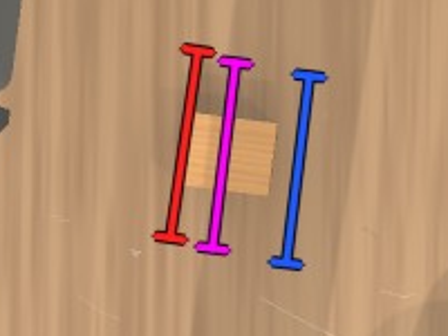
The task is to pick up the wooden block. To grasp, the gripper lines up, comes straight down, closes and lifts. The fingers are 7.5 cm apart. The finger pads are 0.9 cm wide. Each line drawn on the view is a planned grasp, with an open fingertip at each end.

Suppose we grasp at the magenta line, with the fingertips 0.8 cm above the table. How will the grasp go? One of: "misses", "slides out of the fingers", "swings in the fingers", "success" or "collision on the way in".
success
